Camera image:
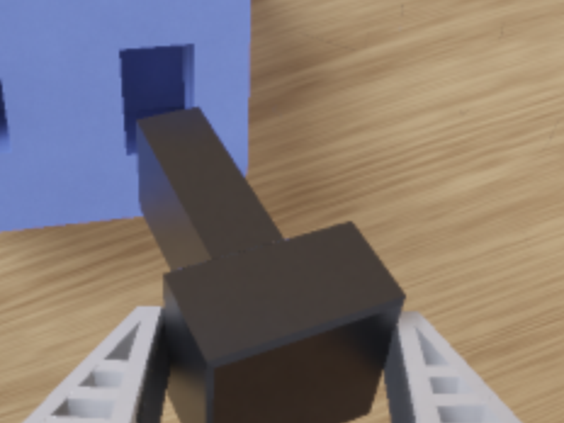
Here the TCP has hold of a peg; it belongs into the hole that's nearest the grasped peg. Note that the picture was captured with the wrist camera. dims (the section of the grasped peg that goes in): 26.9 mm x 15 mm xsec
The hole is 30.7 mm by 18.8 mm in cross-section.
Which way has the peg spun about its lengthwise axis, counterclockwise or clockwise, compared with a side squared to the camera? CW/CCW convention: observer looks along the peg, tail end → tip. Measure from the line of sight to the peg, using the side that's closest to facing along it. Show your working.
Across its tip, its midline runs from (137, 166) to (197, 151)
Square to the camera, that would run from (140, 174) to (195, 143)
So it's rolled about 22° clockwise
Answer: Clockwise

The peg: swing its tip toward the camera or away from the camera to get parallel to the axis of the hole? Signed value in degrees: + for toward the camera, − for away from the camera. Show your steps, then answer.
Tip at (167, 158)
50 mm back along its center line: (255, 313)
If it were straight, that would be at (197, 296)
The difference has a component of 36.0 px away from the camera
At about 3.86 px/mm, that's 36.0 / 3.86 = 9.3 mm
Its tail end leans asin(9.3 / 50) = 11° that way, so its tip points toward the camera
Answer: -11

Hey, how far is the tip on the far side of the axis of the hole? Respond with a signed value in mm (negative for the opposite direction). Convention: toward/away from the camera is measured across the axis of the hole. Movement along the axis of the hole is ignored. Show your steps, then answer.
Tip at (167, 158), hole at (158, 101)
Gap along the axis ≈ 24.4 mm
Pushed straight in, it lands at (158, 110)
Its miss has a component of 9.2 px away from the camera
Scale that way ≈ 3.4 px/mm
Offset = 9.2 / 3.4 = 2.7 mm
Answer: 2.7

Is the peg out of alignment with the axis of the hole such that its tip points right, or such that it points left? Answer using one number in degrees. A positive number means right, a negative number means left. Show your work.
Tip at (167, 158)
50 mm back along its center line: (255, 313)
If it were straight, that would be at (197, 296)
The difference has a component of 54.0 px right
At about 5.21 px/mm, that's 54.0 / 5.21 = 10.4 mm
Its tail end leans asin(10.4 / 50) = 12° that way, so its tip points left
Answer: -12

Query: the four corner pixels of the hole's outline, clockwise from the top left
(119, 49), (194, 43), (195, 148), (126, 155)

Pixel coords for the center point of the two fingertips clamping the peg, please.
(277, 342)

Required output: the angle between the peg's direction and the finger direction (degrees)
32 deg

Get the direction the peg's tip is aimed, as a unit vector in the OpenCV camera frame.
[-0.46, -0.68, 0.58]

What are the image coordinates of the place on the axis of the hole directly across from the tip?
(168, 148)
